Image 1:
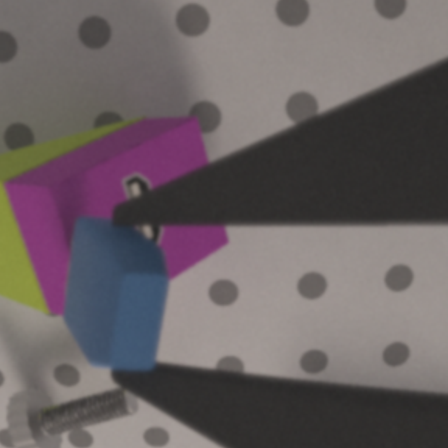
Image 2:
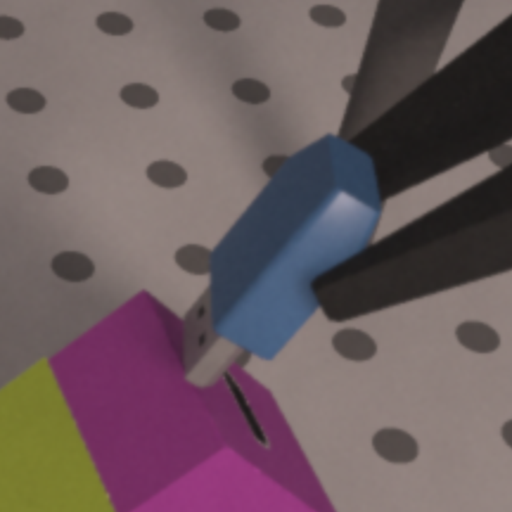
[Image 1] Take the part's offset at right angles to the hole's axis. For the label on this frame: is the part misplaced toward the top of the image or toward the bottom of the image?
Bottom
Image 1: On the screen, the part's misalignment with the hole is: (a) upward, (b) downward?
(b) downward
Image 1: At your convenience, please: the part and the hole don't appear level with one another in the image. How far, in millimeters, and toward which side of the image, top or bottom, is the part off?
Toward the bottom, 10 mm
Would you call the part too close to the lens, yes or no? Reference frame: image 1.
Yes
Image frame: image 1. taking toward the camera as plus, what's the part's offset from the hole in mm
+14 mm
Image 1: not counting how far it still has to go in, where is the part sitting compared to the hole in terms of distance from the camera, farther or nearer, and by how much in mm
nearer, 14 mm
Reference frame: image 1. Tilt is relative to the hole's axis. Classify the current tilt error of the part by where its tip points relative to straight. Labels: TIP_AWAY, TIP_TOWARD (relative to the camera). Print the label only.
TIP_AWAY
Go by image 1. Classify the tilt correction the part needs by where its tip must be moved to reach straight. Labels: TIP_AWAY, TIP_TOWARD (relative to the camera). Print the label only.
TIP_TOWARD
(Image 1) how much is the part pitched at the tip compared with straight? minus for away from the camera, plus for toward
-18.0°
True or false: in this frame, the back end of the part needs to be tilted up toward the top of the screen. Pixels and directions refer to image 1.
True
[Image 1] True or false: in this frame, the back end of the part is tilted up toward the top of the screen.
False
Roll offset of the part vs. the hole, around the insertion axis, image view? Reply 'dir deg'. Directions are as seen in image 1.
cw 25.7
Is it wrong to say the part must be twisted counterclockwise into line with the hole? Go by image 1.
No
